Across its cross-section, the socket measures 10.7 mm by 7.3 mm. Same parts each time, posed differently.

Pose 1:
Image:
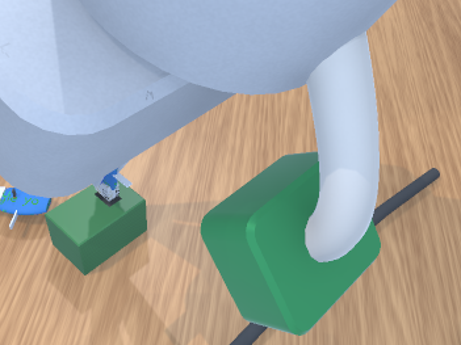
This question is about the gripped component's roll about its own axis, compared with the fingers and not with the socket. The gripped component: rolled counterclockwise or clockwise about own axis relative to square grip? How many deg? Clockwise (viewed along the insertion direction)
0°

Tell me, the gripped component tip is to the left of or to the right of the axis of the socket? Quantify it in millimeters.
0.0 mm

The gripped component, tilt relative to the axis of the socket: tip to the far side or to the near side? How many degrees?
0°

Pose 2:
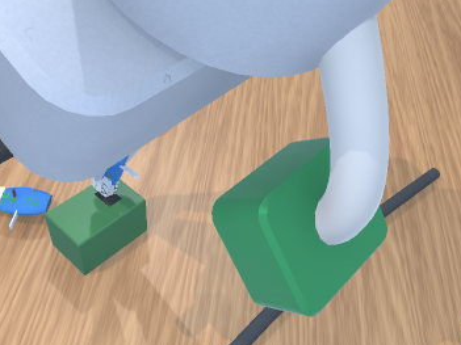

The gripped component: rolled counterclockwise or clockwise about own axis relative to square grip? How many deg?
0°

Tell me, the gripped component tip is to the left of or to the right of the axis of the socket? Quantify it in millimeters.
Left, 1.5 mm

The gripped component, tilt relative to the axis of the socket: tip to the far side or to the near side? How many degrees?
Near side, 10°

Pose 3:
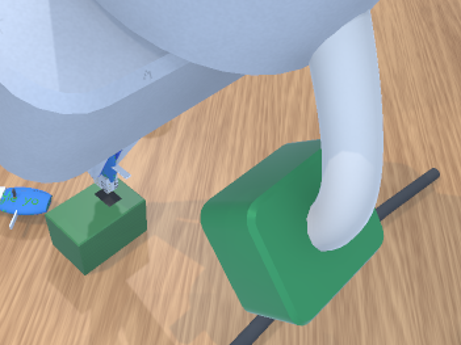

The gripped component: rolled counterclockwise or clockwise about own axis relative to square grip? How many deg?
0°

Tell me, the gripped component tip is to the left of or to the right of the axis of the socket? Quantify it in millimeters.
Left, 0.1 mm

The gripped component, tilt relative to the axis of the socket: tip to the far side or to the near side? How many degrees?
0°

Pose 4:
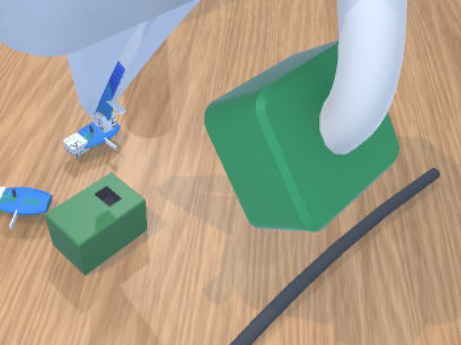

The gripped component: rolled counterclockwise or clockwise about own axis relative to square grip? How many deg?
Clockwise, 5°

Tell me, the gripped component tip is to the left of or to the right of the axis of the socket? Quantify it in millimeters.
Right, 2.2 mm

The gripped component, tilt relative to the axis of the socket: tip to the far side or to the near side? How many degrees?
Far side, 1°

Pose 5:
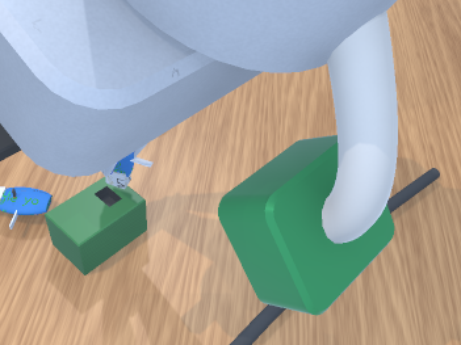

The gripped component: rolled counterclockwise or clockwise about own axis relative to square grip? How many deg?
Counterclockwise, 23°

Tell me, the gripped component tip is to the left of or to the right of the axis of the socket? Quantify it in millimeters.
Right, 5.4 mm

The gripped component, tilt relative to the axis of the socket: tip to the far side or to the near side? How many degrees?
0°

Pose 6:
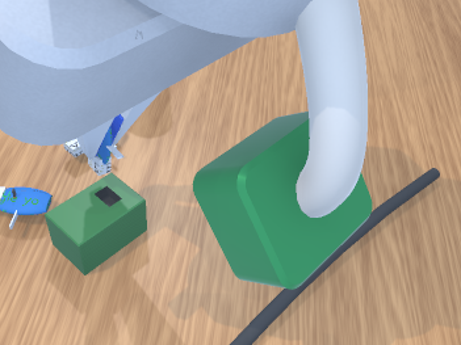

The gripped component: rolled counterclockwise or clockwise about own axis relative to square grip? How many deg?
Clockwise, 9°

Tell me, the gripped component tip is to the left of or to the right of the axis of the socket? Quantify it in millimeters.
Left, 2.2 mm

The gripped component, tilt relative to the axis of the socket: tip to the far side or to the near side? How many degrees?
Near side, 5°

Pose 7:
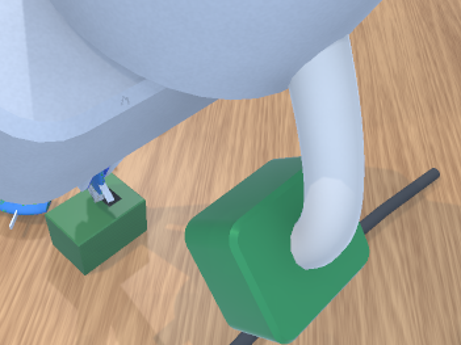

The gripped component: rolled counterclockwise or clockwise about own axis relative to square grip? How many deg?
Clockwise, 15°

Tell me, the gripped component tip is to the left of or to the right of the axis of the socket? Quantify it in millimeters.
Left, 4.5 mm

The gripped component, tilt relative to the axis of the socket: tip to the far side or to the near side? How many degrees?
Far side, 11°

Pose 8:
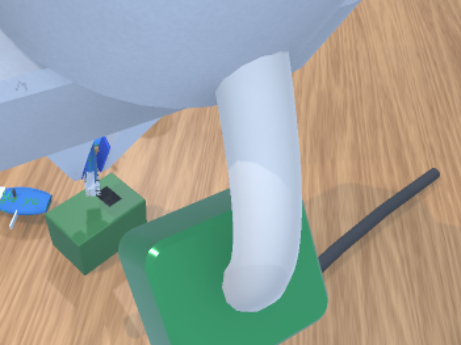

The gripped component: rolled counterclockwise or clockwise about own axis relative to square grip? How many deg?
Clockwise, 22°

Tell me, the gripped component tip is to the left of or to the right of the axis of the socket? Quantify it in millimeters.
Left, 5.8 mm
